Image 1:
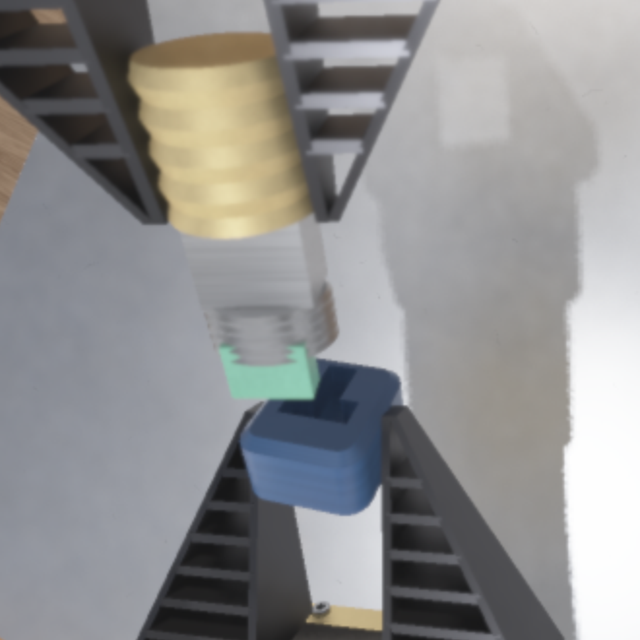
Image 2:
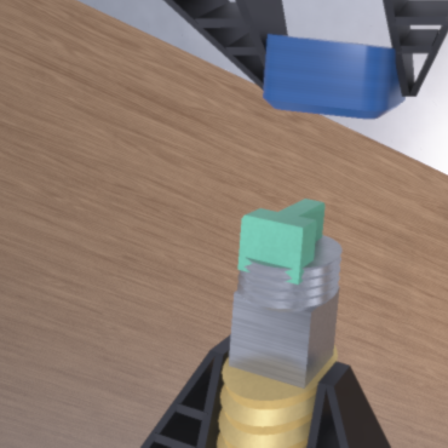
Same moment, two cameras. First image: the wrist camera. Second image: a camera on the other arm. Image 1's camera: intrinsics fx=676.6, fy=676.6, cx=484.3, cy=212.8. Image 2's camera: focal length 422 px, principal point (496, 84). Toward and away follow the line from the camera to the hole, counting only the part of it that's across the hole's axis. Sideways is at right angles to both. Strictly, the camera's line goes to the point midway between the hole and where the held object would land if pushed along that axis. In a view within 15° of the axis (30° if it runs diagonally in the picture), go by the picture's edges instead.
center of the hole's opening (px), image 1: (328, 391)
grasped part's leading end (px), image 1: (284, 372)
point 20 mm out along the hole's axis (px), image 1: (314, 317)
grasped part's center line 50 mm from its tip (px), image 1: (227, 108)
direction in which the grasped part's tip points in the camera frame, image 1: [0.03, 0.88, 0.47]
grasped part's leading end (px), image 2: (295, 210)
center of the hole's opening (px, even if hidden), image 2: (345, 105)
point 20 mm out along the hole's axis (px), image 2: (338, 182)
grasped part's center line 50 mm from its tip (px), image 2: (277, 426)
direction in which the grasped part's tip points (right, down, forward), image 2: [0.12, -0.99, -0.07]
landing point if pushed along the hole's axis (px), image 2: (303, 114)
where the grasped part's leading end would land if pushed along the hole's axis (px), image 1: (303, 454)
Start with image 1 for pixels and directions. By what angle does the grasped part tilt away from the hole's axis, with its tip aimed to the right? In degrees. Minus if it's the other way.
0
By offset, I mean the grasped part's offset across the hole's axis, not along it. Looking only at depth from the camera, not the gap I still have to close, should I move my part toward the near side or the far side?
Toward the far side.
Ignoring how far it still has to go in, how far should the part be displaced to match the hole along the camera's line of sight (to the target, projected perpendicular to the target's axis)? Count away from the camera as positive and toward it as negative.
+16.0 mm
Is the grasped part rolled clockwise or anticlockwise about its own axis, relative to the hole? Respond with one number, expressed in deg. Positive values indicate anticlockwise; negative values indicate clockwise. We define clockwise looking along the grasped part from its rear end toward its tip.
13
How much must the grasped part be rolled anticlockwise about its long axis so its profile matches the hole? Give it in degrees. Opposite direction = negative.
-13
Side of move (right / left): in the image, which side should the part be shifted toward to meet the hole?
Right
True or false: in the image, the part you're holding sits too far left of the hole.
True
